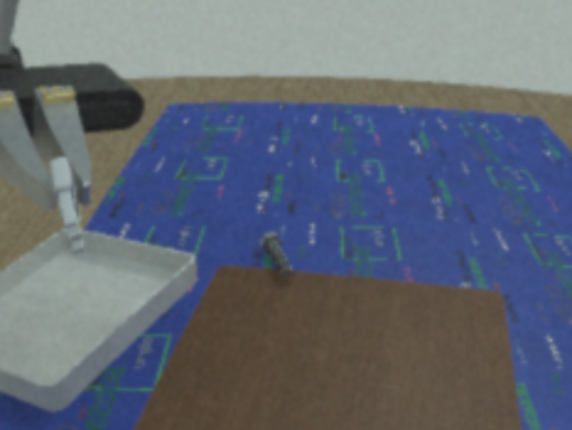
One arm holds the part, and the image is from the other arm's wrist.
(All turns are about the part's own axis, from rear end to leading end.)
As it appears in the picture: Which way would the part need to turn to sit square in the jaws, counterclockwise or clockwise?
Clockwise
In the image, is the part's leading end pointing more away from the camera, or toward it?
Toward
